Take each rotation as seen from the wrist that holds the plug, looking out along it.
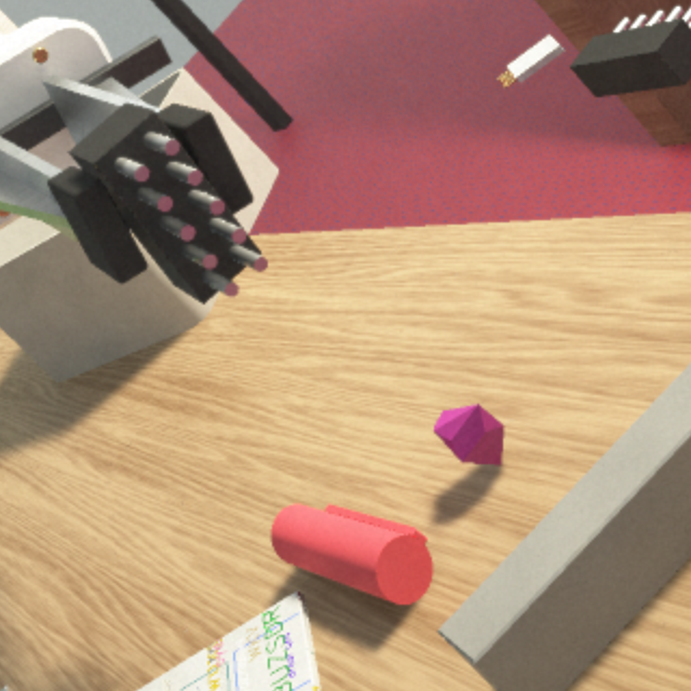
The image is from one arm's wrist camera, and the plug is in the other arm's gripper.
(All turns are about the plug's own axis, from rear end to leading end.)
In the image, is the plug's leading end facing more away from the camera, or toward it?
toward

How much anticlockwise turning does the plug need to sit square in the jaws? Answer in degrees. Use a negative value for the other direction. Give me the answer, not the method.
9.6

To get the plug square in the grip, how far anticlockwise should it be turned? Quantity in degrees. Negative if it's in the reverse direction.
9.6
